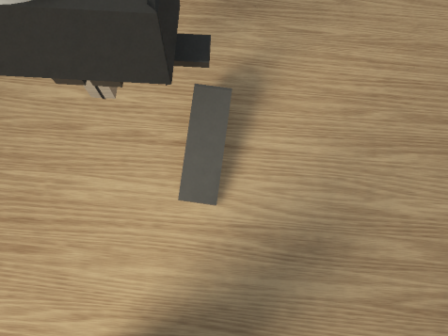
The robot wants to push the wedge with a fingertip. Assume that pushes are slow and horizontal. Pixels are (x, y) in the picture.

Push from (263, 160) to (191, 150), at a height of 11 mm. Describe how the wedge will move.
It slides, and turns clockwise by about 45° (seen from above).
